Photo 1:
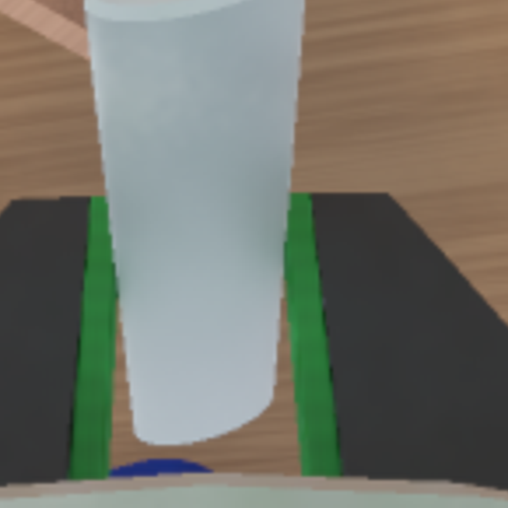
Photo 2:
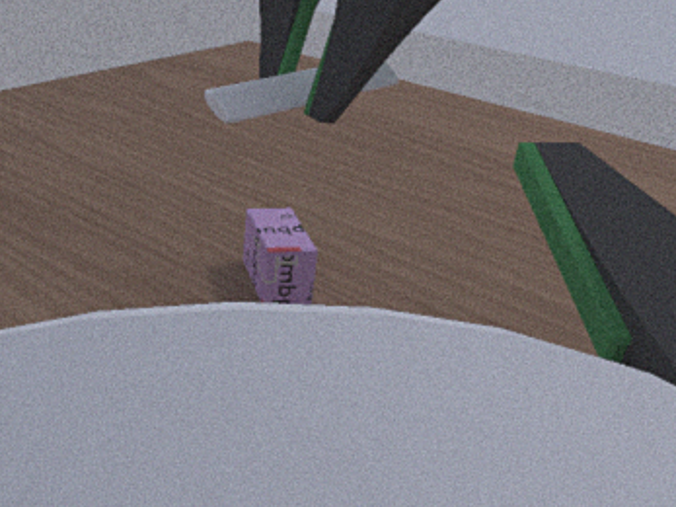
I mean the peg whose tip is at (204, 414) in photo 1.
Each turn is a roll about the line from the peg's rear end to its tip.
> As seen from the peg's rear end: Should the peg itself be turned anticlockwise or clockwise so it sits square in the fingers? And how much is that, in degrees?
17° clockwise

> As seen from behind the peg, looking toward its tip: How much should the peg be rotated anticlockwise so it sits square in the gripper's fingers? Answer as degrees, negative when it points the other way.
-17
